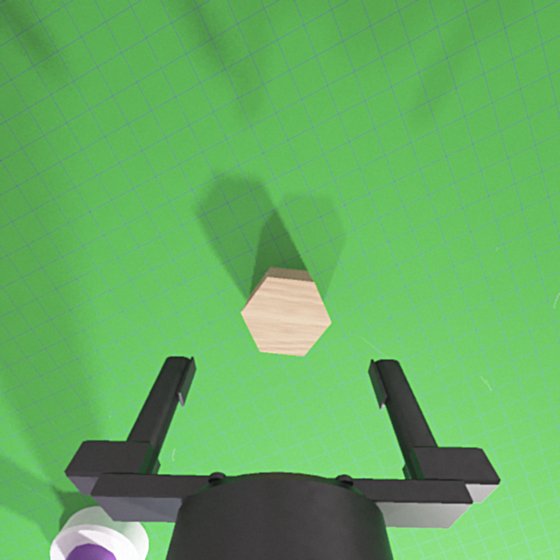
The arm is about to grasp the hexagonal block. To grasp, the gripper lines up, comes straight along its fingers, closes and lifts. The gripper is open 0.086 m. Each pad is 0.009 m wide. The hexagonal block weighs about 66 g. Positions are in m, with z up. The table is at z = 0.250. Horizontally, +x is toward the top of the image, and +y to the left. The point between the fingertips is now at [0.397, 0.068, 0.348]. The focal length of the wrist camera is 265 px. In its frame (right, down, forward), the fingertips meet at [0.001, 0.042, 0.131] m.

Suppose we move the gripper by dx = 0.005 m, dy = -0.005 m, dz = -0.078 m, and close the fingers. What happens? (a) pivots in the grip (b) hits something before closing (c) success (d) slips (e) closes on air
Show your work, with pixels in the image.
Open fingertips: [233, 305] and [344, 306]
Their height above the table: 0.019 m
Way in: clear.
The fingers overlap it by 0.027 m from their tips.
Width at the pads: 0.062 m
Once gripped, the pads press on it head-on.
Weight: about 66 g
Center of mass: [285, 308]
The pads can hold that.
Answer: c

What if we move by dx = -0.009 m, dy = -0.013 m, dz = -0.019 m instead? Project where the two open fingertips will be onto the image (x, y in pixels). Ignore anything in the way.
[230, 359] and [380, 362]

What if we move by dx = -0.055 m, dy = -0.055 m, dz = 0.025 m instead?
[308, 505] and [503, 509]
